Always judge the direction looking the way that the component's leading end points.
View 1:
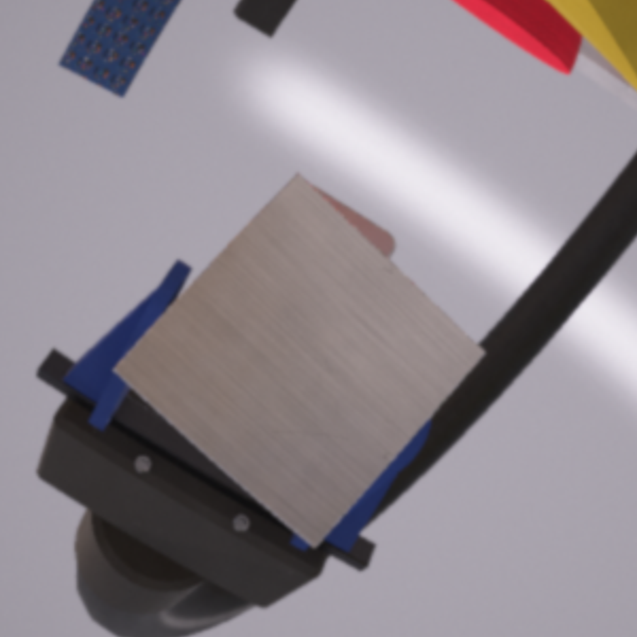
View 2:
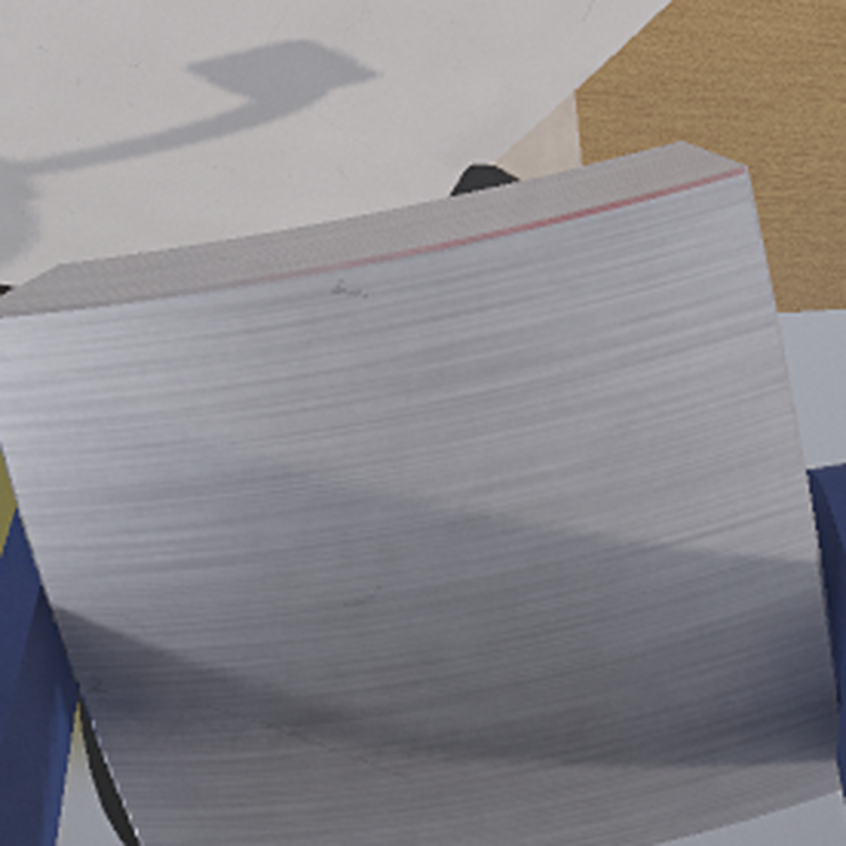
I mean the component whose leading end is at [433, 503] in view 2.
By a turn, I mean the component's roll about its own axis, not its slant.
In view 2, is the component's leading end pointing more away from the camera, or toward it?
Away

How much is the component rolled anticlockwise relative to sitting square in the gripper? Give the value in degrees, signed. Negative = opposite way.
10
